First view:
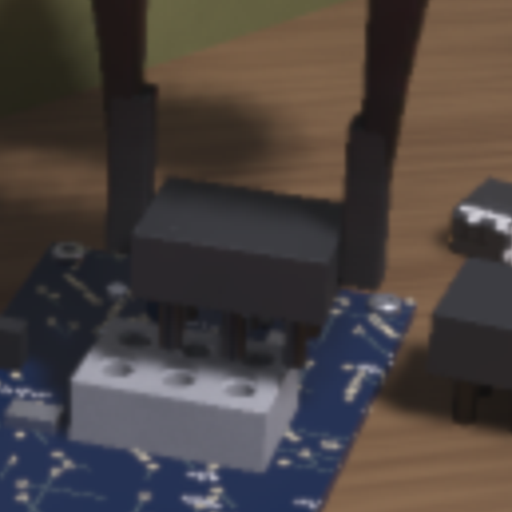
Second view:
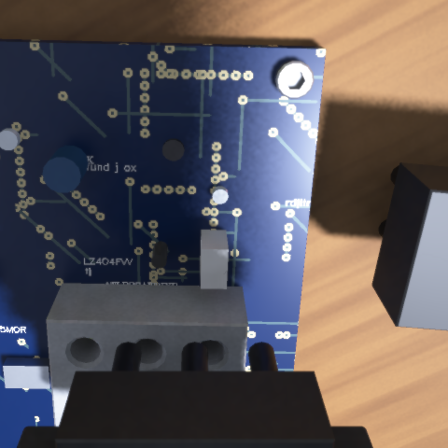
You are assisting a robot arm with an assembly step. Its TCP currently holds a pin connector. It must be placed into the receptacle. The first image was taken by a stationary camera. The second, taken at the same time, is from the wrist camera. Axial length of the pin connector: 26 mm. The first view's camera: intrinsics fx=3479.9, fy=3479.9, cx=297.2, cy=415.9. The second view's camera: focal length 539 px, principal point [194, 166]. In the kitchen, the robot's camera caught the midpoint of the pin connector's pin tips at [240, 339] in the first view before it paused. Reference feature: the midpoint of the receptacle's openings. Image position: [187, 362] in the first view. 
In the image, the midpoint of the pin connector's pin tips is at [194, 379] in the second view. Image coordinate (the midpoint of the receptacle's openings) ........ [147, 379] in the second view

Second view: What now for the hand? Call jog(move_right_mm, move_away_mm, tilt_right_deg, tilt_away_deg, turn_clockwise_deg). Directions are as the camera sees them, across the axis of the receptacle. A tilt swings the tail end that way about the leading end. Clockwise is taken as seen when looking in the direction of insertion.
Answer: jog(-9.0, 4.5, 0, 0, 1)
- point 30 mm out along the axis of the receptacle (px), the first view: [191, 222]
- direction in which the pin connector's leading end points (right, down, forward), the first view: [-0.05, 0.86, 0.51]
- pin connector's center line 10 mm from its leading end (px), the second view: [194, 421]
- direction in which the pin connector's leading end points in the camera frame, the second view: [0.00, -0.33, 0.95]
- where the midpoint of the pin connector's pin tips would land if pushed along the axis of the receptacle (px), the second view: [194, 363]
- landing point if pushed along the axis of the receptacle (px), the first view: [239, 360]
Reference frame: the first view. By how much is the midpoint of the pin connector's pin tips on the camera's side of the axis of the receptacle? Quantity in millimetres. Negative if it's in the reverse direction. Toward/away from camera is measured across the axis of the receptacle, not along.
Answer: -1.7
